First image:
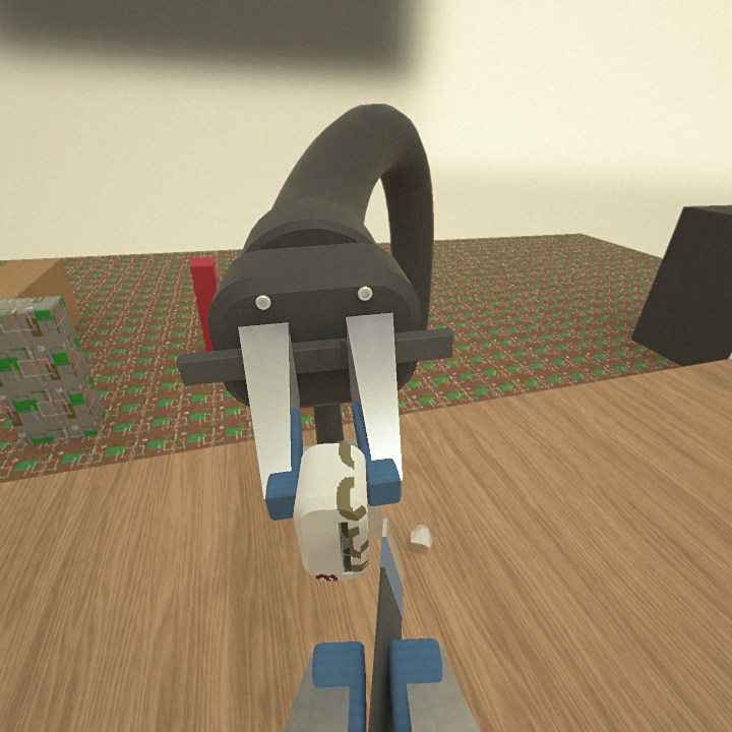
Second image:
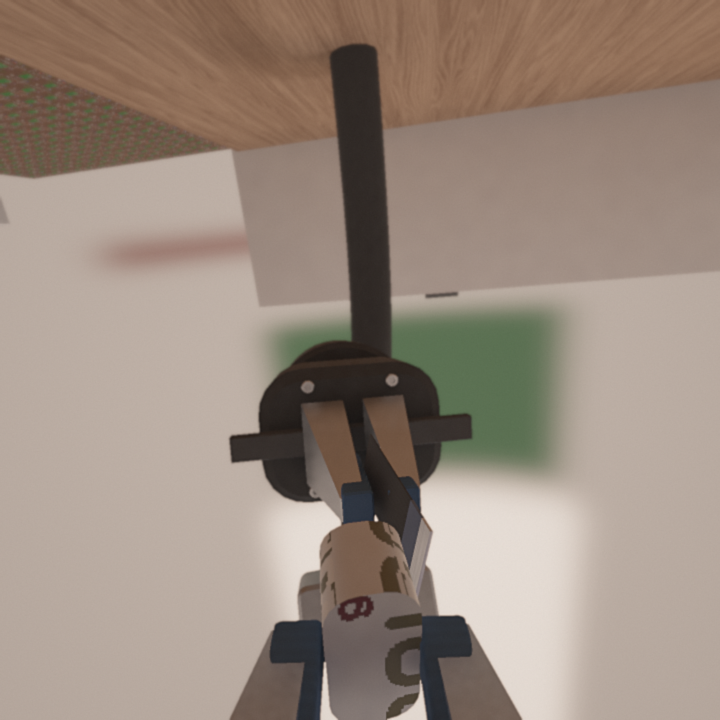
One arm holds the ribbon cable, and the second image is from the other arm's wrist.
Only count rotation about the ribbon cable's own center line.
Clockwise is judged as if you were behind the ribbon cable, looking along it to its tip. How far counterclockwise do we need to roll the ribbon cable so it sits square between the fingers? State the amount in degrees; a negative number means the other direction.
-12
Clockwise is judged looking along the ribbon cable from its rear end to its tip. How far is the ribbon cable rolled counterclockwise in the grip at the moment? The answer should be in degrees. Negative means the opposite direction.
12
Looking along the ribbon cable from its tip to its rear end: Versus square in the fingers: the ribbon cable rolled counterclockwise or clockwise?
clockwise
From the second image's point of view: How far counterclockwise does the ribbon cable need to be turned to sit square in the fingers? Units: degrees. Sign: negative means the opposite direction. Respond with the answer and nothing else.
12
